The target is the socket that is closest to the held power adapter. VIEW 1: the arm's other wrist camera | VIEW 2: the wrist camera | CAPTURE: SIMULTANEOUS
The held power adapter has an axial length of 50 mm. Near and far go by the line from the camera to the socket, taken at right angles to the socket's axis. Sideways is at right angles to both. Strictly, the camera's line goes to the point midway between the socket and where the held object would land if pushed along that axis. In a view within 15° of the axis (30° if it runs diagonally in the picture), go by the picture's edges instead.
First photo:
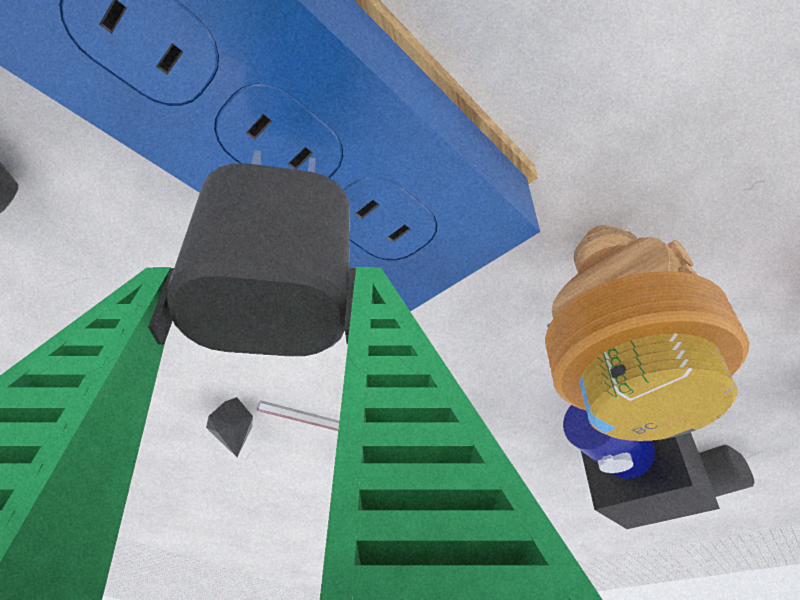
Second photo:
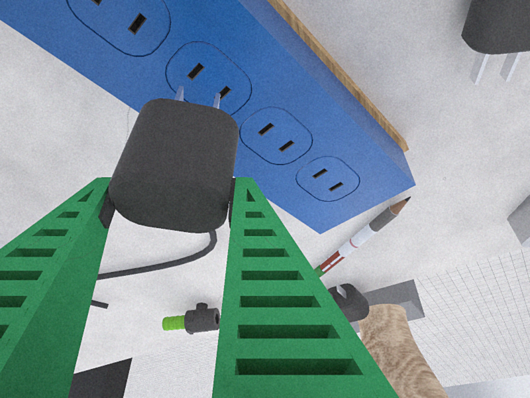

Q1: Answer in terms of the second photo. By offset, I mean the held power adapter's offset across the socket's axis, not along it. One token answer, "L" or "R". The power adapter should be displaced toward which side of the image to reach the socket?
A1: R

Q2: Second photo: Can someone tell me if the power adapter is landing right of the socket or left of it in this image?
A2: It's landing left of it.

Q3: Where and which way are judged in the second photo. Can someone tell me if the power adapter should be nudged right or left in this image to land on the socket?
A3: It should be nudged right.

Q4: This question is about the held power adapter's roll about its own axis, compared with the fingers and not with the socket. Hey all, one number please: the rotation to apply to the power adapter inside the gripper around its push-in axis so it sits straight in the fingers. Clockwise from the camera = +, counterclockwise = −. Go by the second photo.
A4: -11°

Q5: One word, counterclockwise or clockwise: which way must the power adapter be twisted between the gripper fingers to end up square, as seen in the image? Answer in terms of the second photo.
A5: counterclockwise

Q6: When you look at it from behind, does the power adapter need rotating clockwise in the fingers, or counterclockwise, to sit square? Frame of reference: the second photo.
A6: counterclockwise

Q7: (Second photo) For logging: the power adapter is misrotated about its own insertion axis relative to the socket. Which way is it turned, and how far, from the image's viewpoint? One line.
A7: counterclockwise 35 degrees

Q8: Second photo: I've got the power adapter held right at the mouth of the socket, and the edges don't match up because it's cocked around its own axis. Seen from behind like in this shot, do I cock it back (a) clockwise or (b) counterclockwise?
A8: a

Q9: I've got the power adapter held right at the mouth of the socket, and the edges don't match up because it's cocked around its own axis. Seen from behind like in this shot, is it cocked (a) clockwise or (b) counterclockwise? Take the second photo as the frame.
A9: b

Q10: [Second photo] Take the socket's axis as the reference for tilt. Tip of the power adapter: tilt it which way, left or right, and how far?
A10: 2° to the left

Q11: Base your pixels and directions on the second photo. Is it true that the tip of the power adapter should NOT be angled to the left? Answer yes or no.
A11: no

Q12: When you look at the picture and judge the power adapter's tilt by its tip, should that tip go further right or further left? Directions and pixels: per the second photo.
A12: The tip should go further left.

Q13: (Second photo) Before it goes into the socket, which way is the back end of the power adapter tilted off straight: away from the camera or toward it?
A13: The back end is tilted 3° away from the camera.

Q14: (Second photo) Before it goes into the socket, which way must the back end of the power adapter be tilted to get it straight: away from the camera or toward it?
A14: The back end must be tilted 3° toward the camera.

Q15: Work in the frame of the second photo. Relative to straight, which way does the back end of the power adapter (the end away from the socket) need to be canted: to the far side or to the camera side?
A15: Camera side
